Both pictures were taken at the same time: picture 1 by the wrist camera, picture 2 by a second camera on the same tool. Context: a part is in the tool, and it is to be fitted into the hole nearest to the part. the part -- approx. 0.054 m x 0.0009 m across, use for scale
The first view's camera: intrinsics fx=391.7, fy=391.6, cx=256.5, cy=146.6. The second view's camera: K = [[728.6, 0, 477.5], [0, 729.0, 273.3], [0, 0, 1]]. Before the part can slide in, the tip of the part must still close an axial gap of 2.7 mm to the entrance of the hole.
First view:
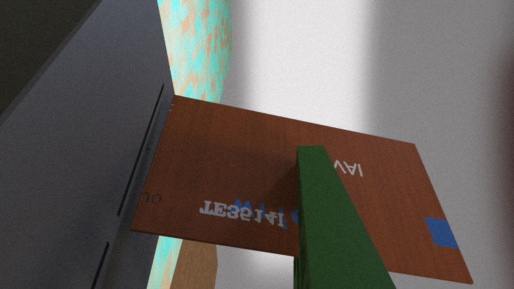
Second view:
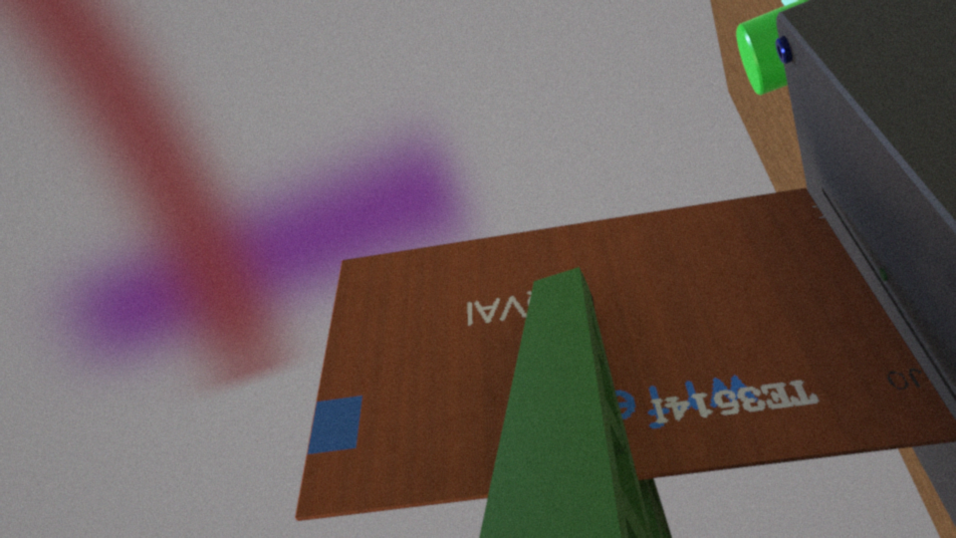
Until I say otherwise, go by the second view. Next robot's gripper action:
Swing the part's rear end 9° down in the image and 12° away from the camera, pivoting on its tip. Move the part 0.5 mm down in the image and 3.5 mm away from the camera. Then push it straight in.
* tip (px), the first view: [155, 150]
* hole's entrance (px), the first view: [145, 137]
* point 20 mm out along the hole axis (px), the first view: [217, 136]
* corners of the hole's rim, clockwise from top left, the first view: [162, 83], [163, 87], [119, 215], [118, 210]
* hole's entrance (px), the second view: [886, 290]
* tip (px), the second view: [871, 291]
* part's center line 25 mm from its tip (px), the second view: [703, 314]
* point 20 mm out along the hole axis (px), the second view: [755, 328]
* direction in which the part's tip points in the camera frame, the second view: [0.98, -0.15, -0.10]
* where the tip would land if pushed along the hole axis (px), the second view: [890, 285]
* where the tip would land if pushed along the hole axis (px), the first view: [145, 150]
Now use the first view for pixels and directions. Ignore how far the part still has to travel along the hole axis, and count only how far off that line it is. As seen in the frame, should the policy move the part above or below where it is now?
Above
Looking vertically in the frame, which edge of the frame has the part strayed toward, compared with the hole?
The bottom edge
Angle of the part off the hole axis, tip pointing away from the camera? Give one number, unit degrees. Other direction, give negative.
-9
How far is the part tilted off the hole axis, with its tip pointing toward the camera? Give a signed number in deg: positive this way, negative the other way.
+9
